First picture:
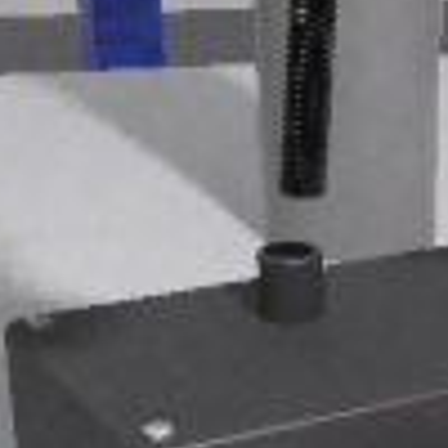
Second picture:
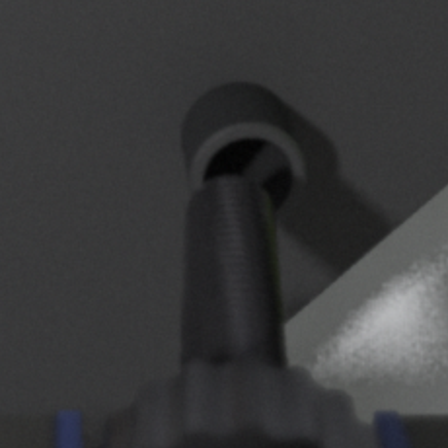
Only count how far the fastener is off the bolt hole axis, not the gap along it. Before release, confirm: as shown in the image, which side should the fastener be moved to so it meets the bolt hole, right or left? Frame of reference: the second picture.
Right

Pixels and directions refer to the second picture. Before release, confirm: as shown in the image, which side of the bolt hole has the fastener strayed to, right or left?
Left

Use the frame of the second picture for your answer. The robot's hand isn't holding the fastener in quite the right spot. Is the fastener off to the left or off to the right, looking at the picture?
It's off to the left.

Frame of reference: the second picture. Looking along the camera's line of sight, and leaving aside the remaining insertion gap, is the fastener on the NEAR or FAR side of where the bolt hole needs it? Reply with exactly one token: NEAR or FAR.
NEAR

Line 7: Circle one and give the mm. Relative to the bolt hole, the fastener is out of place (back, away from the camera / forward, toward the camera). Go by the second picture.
Forward, toward the camera, 2 mm

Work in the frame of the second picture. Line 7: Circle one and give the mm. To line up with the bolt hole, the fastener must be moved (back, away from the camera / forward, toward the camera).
Back, away from the camera, 2 mm

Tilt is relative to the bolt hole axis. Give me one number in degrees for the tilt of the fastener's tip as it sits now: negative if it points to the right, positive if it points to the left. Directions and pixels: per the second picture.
-4°

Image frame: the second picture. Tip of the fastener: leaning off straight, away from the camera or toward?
Away
